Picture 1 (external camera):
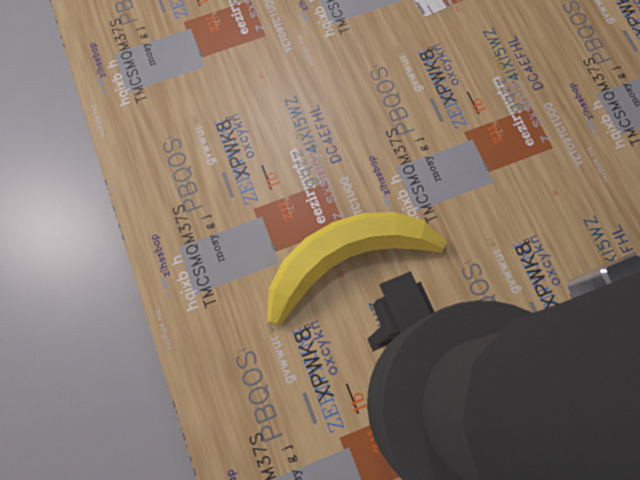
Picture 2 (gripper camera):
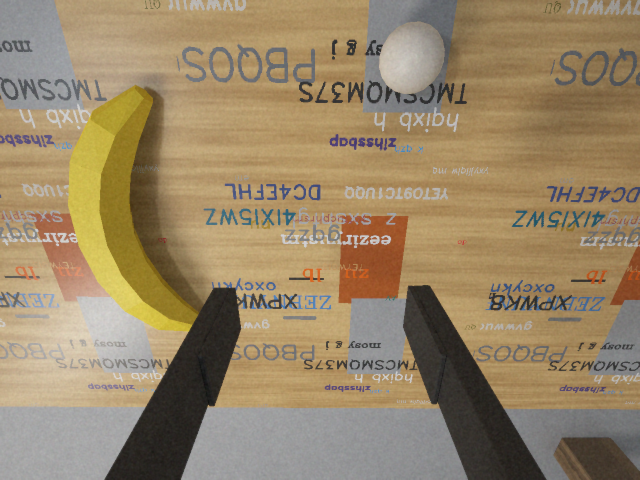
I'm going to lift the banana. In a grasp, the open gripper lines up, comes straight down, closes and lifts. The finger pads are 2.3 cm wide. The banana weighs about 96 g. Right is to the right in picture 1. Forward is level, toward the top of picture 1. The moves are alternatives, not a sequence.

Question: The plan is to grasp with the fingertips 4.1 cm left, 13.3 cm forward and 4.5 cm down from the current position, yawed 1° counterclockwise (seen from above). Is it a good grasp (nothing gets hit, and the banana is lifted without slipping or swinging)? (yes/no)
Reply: no

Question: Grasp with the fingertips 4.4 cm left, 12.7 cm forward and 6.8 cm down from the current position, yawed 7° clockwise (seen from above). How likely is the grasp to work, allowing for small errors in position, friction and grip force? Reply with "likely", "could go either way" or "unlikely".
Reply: could go either way

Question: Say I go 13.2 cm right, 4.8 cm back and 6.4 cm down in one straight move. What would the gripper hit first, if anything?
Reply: The ball

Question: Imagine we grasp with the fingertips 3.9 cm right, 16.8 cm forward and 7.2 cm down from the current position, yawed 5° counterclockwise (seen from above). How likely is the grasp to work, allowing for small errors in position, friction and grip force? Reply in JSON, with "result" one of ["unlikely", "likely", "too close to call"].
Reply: {"result": "unlikely"}

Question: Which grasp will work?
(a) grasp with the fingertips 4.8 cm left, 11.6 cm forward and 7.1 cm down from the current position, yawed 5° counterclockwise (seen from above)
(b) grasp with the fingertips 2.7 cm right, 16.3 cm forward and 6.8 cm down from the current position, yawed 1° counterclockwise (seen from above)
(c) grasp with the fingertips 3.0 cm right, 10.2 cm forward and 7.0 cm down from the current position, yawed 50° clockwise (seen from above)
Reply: (a)

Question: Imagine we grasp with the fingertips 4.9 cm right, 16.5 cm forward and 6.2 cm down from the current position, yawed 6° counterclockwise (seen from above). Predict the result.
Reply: The fingers miss it, and close on air.

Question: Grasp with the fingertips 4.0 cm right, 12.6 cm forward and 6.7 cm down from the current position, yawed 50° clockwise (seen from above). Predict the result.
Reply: It slips out of the fingers as they lift.

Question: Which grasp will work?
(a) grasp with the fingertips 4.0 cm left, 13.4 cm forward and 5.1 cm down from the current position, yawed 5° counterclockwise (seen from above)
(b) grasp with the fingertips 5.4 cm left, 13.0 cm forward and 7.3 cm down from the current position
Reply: (b)

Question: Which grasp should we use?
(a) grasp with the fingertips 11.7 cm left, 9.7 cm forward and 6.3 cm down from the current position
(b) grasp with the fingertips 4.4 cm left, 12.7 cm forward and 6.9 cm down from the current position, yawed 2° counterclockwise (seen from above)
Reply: (b)

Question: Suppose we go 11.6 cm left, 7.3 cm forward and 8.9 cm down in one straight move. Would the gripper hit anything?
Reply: Yes.
